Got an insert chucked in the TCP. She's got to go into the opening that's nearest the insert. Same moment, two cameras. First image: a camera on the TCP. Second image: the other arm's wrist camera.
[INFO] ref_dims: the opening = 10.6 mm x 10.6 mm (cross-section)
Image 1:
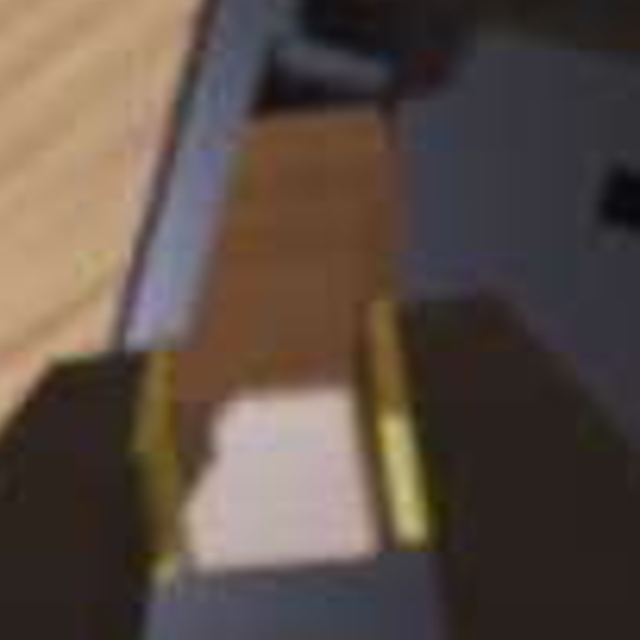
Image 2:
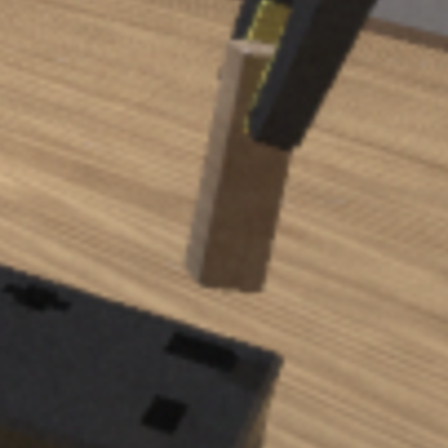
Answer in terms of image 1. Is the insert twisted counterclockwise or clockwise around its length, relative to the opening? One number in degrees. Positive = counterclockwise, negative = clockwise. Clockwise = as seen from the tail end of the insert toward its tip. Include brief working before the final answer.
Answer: Across its tip, its midline runs from (257, 184) to (386, 170)
Matched to the opening, that would run from (258, 159) to (384, 195)
So it's rolled about 24° counterclockwise
Answer: 24

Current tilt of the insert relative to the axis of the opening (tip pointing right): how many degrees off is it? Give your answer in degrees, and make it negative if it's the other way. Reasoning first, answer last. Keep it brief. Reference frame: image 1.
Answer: Tip at (321, 177)
30 mm back along its center line: (280, 421)
If it were straight, that would be at (318, 390)
The difference has a component of 38.1 px left
At about 17.87 px/mm, that's 38.1 / 17.87 = 2.1 mm
Its tail end leans asin(2.1 / 30) = 4° that way, so its tip points right
Answer: 4

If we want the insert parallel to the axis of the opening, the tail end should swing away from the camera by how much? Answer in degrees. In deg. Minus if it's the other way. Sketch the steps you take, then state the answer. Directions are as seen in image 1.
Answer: Tip at (321, 177)
30 mm back along its center line: (280, 421)
If it were straight, that would be at (318, 390)
The difference has a component of 33.5 px away from the camera
At about 16.89 px/mm, that's 33.5 / 16.89 = 2.0 mm
Its tail end leans asin(2.0 / 30) = 4° that way, so its tip points towards the camera
Answer: -4
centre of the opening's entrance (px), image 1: (320, 117)
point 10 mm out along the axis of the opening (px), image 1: (319, 168)
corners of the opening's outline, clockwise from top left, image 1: (271, 36), (404, 71), (368, 198), (236, 163)
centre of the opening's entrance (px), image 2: (202, 351)
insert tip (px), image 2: (222, 281)
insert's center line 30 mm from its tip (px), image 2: (261, 85)
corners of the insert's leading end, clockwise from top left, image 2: (185, 268), (243, 275), (260, 294), (199, 286)
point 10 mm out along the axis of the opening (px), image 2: (219, 290)
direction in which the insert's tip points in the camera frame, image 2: [-0.17, 0.95, 0.25]
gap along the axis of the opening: 11.6 mm
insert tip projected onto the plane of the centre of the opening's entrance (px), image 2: (202, 351)
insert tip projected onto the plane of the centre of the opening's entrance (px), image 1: (322, 117)
